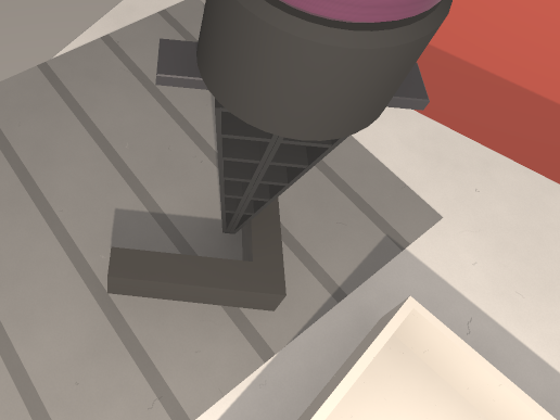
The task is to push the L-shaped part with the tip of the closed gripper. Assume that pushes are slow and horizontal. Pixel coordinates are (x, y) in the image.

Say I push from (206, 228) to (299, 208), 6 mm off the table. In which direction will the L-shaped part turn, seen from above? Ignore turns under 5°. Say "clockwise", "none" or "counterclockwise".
clockwise

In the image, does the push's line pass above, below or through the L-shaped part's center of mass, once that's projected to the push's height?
Above it

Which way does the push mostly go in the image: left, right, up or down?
right
